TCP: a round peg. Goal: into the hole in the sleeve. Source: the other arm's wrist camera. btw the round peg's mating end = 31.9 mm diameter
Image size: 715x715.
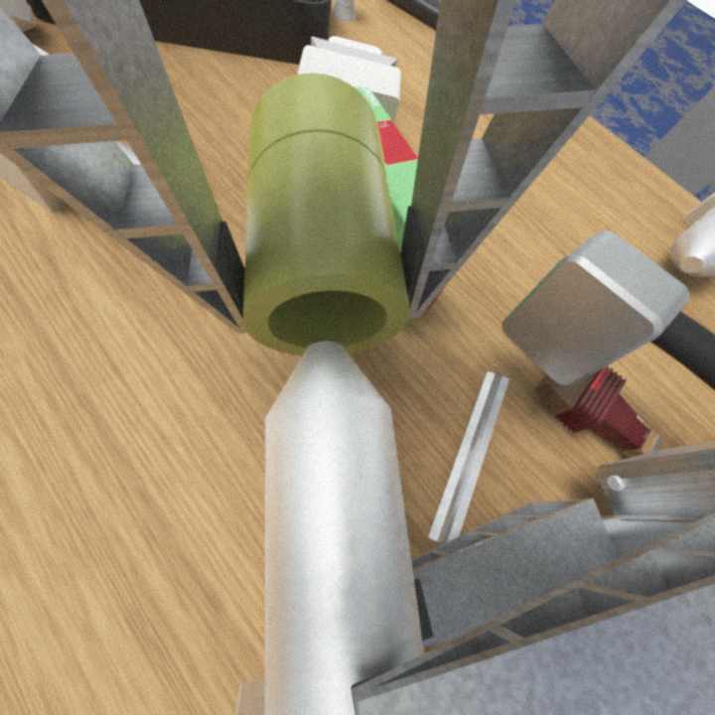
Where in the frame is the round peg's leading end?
(324, 349)

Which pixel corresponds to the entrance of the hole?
(328, 324)

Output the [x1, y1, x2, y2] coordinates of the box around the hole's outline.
[268, 290, 386, 348]

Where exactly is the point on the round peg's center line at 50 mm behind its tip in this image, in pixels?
(338, 550)

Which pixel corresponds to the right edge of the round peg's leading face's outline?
(342, 347)

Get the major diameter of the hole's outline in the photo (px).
119 px

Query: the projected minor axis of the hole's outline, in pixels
58 px

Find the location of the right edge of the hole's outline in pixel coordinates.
(386, 320)

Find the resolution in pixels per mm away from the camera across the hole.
1.7

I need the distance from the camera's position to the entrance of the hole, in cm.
10.0 cm

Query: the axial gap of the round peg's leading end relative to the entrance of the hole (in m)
0.007 m

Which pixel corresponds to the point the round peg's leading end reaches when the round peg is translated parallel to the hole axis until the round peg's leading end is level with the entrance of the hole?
(323, 327)

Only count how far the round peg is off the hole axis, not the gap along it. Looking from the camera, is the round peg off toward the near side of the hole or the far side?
Far side

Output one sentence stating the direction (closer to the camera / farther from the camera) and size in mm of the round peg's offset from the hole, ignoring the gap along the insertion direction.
The round peg is 2 mm farther from the camera.

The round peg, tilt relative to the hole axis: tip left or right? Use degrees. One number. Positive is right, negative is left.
-0.1

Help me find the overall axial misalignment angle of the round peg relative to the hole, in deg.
0.2 deg

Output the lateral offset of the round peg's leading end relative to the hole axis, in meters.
0.002 m
